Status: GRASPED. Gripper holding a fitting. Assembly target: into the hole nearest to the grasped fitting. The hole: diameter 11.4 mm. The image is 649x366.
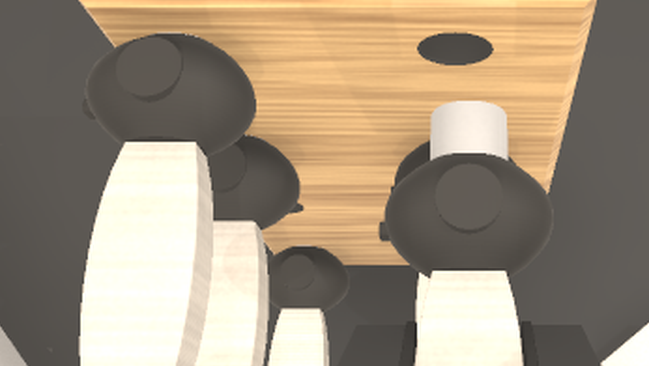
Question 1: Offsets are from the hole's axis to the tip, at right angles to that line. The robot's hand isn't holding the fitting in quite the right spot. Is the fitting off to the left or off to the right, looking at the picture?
It's off to the right.
